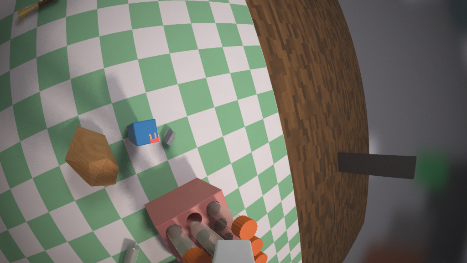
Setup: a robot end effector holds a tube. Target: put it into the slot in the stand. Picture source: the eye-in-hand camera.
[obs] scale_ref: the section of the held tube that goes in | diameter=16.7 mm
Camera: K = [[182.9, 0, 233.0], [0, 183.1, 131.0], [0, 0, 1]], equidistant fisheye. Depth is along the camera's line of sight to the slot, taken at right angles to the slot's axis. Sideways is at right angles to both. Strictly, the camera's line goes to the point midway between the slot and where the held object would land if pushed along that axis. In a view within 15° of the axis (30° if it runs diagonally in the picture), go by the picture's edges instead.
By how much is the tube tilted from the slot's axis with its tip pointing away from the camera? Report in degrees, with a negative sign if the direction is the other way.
0
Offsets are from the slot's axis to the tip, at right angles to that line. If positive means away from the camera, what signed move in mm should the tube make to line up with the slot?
+4.0 mm
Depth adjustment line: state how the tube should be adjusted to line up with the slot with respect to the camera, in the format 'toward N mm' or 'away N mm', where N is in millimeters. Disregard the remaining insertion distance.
away 4.0 mm
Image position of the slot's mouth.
(194, 220)
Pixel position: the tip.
(192, 223)
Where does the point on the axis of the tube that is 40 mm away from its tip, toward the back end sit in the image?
(211, 241)
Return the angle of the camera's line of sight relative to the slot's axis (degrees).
35 degrees
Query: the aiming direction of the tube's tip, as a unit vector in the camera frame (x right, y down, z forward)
[-0.59, 0.00, 0.81]
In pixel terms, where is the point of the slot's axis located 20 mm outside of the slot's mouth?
(202, 228)
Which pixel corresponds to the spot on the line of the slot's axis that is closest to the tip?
(197, 222)
